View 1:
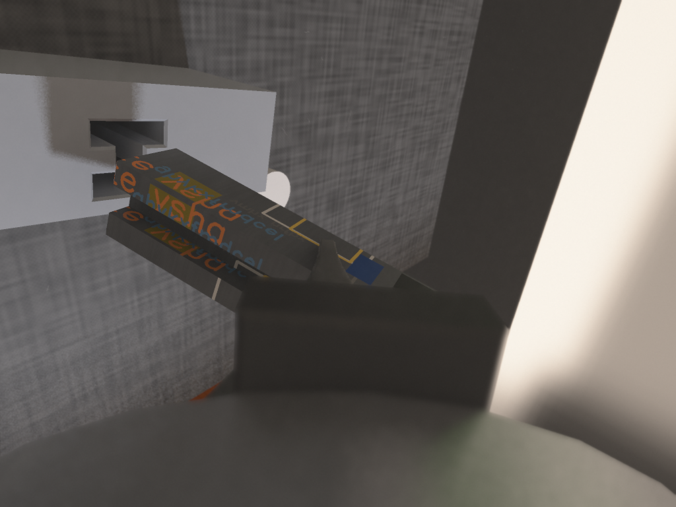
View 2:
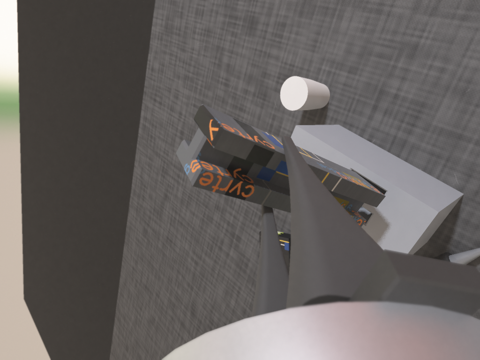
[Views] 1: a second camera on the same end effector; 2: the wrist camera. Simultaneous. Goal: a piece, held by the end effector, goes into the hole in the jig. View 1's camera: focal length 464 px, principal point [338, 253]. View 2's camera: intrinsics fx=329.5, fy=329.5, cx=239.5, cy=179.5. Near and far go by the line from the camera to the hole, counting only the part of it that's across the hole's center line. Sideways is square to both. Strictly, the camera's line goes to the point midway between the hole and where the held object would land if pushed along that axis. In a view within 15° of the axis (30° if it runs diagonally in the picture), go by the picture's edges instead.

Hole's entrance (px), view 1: [131, 159]
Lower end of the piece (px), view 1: [139, 188]
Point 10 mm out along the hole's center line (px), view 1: [145, 166]
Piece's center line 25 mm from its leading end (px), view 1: [200, 223]
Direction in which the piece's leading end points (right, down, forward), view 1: [-0.86, -0.48, 0.17]
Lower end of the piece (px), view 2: [357, 201]
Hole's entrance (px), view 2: [358, 196]
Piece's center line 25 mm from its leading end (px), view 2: [332, 192]
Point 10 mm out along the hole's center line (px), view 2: [351, 199]
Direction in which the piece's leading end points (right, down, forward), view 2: [0.78, 0.24, 0.58]
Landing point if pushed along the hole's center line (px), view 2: [369, 196]
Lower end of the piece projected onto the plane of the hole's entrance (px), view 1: [113, 173]

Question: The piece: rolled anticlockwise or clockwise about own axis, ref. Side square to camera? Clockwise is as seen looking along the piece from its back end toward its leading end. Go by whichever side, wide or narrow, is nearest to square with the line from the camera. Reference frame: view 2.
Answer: Clockwise

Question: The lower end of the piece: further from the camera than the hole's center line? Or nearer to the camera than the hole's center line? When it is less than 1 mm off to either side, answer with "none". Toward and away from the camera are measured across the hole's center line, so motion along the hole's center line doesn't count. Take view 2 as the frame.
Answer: Nearer

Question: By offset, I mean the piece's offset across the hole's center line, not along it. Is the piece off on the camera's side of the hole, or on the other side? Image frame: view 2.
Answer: the camera's side

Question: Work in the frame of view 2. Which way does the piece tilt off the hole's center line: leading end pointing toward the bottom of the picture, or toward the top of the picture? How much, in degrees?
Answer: 23° down

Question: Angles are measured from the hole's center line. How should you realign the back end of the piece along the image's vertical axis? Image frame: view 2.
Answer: Tilt it down

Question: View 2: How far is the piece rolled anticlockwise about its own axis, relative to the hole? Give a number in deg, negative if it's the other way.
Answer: -1

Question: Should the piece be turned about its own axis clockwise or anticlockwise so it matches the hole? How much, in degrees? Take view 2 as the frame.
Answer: 1° anticlockwise

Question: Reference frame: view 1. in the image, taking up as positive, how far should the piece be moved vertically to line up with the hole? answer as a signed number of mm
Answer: +7.4 mm
